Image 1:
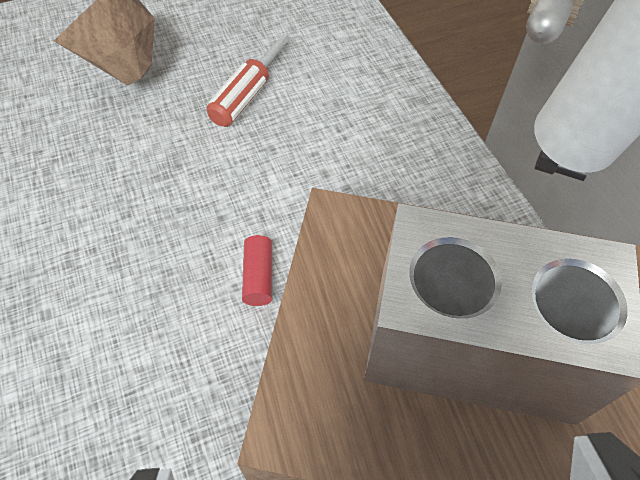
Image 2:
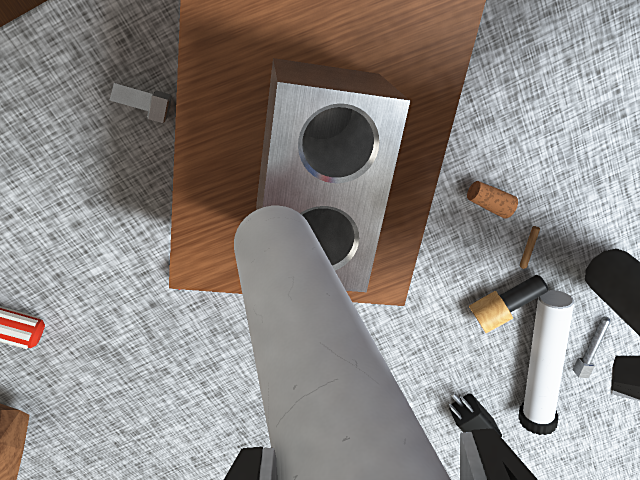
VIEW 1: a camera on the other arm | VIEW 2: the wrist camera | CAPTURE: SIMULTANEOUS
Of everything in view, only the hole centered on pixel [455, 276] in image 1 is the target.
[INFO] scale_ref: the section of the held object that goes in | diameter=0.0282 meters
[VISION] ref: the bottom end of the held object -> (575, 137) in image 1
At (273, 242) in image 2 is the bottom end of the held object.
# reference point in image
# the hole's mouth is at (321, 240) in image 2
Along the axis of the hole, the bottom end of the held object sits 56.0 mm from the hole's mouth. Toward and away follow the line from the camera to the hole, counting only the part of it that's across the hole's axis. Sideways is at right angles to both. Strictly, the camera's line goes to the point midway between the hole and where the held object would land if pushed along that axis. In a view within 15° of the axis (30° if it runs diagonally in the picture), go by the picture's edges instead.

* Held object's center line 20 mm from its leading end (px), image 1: (607, 98)
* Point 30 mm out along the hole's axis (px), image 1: (473, 235)
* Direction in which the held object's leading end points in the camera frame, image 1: [-0.07, 0.42, 0.91]
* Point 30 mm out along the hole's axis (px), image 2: (329, 272)
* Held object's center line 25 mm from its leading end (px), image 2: (284, 273)
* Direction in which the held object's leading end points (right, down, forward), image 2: [-0.22, -0.38, 0.90]
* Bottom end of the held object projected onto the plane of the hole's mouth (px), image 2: (269, 185)
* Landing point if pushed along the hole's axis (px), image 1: (522, 229)

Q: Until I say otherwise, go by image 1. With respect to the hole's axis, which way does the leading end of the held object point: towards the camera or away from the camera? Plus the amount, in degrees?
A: 4° away

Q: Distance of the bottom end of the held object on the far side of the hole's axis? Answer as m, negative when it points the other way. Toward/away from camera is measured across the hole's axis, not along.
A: +0.0344

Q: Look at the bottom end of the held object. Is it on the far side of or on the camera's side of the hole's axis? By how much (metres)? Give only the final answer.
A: 0.0344 m to the far side
